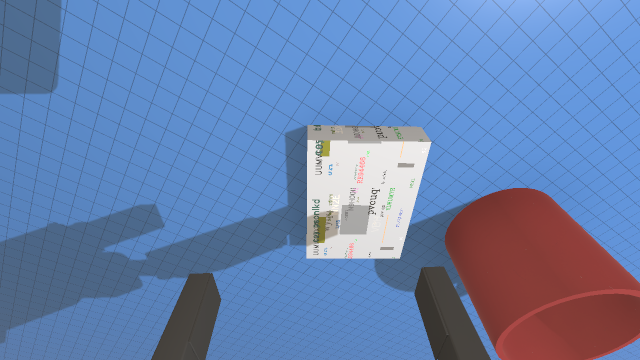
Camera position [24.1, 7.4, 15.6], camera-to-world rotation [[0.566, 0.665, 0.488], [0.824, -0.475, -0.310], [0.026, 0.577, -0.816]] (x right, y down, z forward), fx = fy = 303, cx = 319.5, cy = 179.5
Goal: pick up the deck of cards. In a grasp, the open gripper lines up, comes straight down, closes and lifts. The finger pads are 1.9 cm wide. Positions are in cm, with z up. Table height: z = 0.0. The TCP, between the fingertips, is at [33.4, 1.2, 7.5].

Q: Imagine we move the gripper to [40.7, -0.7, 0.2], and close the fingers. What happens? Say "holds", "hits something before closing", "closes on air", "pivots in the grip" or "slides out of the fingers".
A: closes on air
